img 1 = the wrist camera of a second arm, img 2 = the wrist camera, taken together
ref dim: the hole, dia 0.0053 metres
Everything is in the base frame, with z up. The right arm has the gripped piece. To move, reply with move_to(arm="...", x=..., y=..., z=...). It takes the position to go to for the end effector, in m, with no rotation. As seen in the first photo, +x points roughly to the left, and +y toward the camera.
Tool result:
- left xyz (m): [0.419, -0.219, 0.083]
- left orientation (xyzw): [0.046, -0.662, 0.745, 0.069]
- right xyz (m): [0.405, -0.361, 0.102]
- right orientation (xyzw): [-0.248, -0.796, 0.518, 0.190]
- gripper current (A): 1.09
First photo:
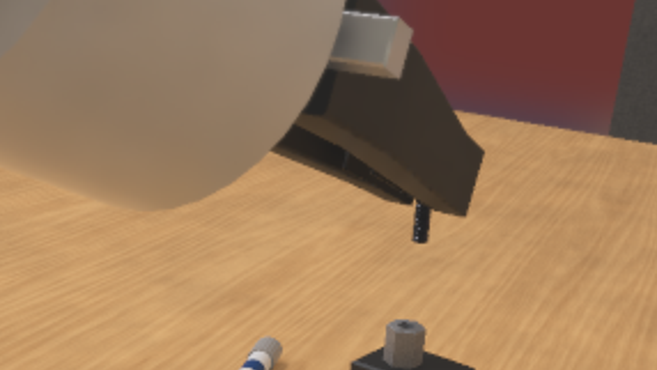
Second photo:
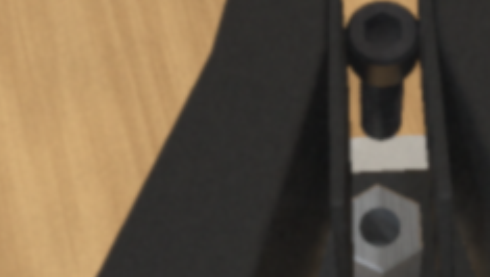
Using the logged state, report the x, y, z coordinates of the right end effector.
[0.405, -0.361, 0.102]
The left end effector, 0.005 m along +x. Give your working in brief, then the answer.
Now at [0.419, -0.219, 0.083]
Move by [0.005, 0.000, 0.000]
x: 0.419 + 0.005 = 0.424
y: -0.219 + 0.000 = -0.219
z: 0.083 + 0.000 = 0.083
Answer: move_to(arm="left", x=0.424, y=-0.219, z=0.083)
